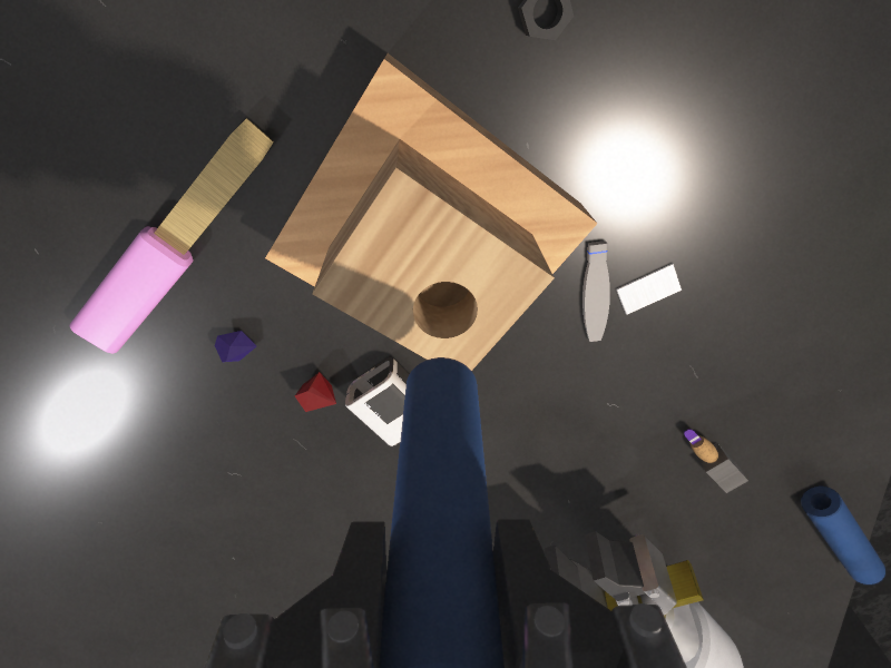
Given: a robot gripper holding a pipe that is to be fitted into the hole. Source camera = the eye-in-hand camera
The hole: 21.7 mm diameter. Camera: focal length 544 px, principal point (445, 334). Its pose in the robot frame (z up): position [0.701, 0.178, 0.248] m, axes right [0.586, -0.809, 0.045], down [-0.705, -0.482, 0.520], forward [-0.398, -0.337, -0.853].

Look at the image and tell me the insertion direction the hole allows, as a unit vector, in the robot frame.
[0.00, 0.00, -1.00]

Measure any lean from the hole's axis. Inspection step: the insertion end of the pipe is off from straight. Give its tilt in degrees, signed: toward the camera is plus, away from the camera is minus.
-2°

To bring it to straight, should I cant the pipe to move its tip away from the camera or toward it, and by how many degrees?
Tip toward the camera, 2°

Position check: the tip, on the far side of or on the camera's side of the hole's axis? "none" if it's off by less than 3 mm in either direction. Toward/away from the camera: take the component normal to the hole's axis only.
Far side

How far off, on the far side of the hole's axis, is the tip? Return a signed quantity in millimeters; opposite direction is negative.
8.7

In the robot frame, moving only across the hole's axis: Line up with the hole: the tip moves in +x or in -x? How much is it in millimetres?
+x, 8.7 mm

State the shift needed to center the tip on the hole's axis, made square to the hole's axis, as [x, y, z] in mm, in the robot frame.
[8.7, 3.2, 0.0]

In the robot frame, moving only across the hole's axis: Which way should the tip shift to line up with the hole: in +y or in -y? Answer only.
+y

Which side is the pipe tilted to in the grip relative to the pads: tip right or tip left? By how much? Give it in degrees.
Right, 2 degrees

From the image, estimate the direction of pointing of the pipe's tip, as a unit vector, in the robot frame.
[-0.01, -0.06, -1.00]

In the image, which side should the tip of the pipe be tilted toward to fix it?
Left

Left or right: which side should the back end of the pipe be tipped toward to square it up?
Right
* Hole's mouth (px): (445, 310)
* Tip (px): (441, 387)
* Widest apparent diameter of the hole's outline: 65 px
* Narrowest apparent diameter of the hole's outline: 56 px
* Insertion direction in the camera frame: [-0.05, -0.52, 0.85]
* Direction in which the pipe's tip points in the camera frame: [0.00, -0.49, 0.87]
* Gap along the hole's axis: 30.6 mm
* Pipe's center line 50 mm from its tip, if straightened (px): (450, 527)
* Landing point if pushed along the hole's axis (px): (438, 333)
